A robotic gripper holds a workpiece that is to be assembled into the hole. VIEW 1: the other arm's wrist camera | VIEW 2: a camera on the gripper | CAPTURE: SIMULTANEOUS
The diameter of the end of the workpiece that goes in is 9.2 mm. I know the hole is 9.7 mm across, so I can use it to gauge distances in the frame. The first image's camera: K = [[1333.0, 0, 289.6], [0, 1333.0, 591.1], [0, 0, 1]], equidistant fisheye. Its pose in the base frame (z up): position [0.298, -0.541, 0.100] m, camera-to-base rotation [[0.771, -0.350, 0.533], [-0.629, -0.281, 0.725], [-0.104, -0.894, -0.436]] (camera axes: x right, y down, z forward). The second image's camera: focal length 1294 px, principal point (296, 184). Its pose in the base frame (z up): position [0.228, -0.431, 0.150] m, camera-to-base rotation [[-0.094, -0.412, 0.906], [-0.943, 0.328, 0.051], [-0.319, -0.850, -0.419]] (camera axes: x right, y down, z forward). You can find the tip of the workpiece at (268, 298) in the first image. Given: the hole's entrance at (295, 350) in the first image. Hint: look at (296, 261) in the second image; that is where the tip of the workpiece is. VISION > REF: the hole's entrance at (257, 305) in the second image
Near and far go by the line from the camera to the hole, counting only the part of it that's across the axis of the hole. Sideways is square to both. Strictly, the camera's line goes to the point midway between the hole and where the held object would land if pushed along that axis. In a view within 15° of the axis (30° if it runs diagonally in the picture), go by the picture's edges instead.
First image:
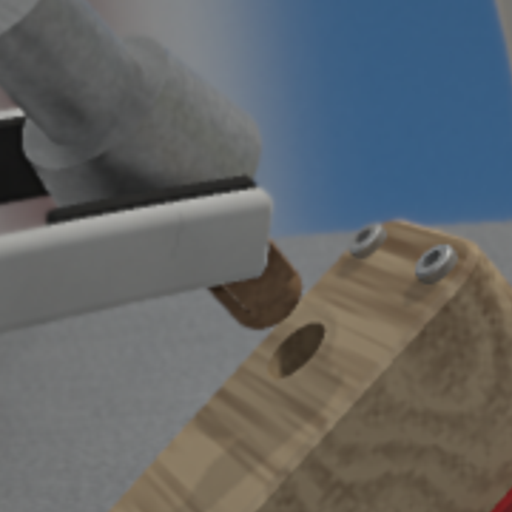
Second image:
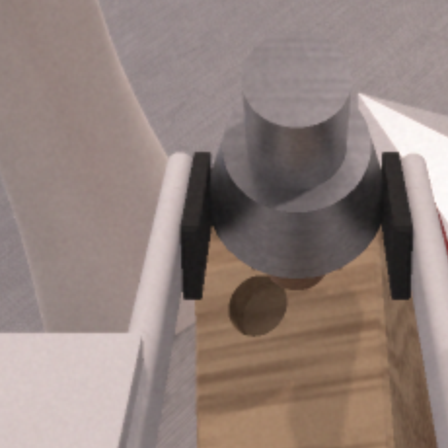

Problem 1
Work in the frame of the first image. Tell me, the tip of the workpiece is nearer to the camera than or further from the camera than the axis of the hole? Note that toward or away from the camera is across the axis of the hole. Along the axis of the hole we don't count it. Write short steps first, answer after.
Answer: The first image: tip at (268, 298), hole at (295, 350)
The second image: tip at (296, 261), hole at (257, 305)
Let g be the gap along the axis, d the offset away from the first image's camera, and s the offset to the right in the first image
s ≈ 2.2 mm
In the first image it looks 6.6 mm out along the axis: 0.91 g + 0.42 d = 6.6
In the second image it looks -8.3 mm across the axis (down is positive): 0.59 d - 0.81 s = -8.3
Solving: g = 12.4 mm, d = -11.0 mm
=> nearer
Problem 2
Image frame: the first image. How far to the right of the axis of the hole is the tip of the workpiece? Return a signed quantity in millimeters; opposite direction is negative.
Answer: 2.2
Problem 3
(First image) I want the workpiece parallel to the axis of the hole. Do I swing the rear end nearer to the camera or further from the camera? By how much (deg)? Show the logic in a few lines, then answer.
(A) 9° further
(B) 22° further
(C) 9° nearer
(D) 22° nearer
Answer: If it were straight, the workpiece would be seen about 68° from end-on
It's seen about 46° from end-on
Its rear end leans 68 - 46 = 22° nearer to the camera, so its tip points further from the camera
=> B
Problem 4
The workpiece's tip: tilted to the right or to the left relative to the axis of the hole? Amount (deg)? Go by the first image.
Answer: 3° left
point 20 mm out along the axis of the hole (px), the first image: (190, 246)
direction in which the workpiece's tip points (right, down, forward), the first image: [0.46, 0.38, 0.80]
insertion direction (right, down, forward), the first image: [0.64, 0.56, 0.52]
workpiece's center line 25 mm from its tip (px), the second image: (296, 186)
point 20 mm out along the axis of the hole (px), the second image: (200, 262)
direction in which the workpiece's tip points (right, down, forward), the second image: [0.00, 0.42, 0.91]
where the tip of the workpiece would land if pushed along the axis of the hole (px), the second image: (327, 288)
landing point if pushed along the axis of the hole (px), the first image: (335, 365)
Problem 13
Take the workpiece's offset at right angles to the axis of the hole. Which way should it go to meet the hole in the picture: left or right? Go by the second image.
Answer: Left
